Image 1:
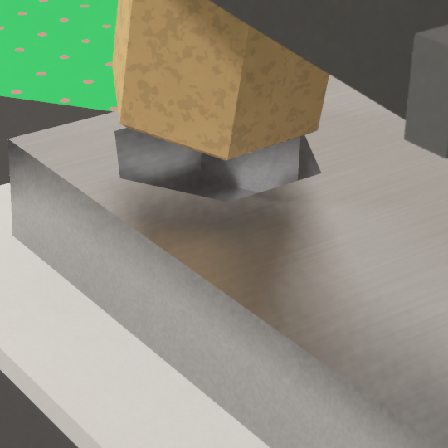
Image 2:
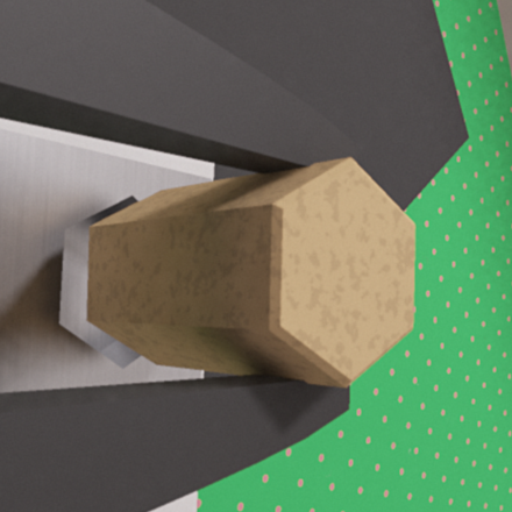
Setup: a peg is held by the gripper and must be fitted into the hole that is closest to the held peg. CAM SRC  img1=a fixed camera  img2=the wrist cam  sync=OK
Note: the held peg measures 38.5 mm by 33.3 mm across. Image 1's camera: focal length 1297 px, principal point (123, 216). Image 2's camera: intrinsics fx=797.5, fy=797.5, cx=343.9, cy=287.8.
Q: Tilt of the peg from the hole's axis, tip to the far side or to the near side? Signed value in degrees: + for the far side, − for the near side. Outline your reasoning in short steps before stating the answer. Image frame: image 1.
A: If it were straight, the peg would be seen about 68° from end-on
It's seen about 60° from end-on
Its rear end leans 68 - 60 = 8° to the near side, so its tip points to the far side
So: 8
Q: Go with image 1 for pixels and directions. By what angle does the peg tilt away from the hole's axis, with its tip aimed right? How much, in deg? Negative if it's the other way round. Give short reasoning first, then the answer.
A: Tip at (211, 102)
10 mm back along its center line: (218, 51)
If it were straight, that would be at (213, 47)
The difference has a component of 5.9 px right
At about 5.96 px/mm, that's 5.9 / 5.96 = 1.0 mm
Its rear end leans asin(1.0 / 10) = 6° that way, so its tip points left
So: -6
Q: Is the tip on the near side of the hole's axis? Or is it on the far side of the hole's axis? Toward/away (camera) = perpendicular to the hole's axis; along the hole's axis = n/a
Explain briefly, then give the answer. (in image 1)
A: Image 1: tip at (211, 102), hole at (214, 151)
Image 2: tip at (156, 277), hole at (127, 281)
Let g be the gap along the axis, d the offset away from image 1's camera, and s the offset to the right in image 1
s ≈ -0.8 mm
In image 1 it looks 8.3 mm out along the axis: 0.91 g + 0.42 d = 8.3
In image 2 it looks -1.0 mm across the axis (down is positive): 0.65 d + 0.76 s = -1.0
Solving: g = 9.4 mm, d = -0.6 mm
So: near side
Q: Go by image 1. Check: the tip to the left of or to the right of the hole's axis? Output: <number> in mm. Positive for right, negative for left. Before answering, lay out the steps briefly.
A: Tip at (211, 102), hole at (214, 151)
Gap along the axis ≈ 9.5 mm
Pushed straight in, it lands at (209, 152)
Its miss has a component of 4.6 px left
Scale that way ≈ 5.7 px/mm
Offset = 4.6 / 5.7 = 0.8 mm
So: -0.8
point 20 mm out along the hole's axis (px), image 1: (218, 43)
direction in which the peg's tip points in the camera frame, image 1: [-0.09, 0.81, 0.59]
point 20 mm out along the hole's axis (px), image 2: (189, 282)
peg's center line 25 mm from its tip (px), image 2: (223, 275)
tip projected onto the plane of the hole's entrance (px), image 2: (127, 277)
